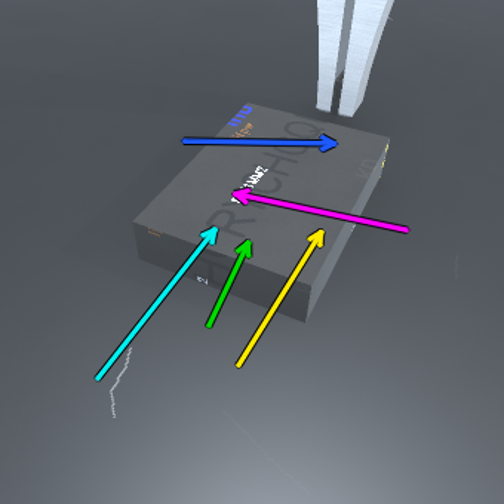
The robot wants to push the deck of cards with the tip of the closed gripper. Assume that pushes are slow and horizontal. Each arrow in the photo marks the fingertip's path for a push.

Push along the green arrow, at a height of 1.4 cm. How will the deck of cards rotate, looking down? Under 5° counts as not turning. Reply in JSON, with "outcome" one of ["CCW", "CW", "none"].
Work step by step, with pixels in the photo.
The push goes from (208, 326) to (248, 242).
In the photo, it goes mostly up.
The center of mass is at (271, 195). Projected to the push's height, it's at (272, 185).
The push's line passes through the center of mass.
Pushing up, through the center of mass, slides it with almost no turn.
Answer: {"outcome": "none"}
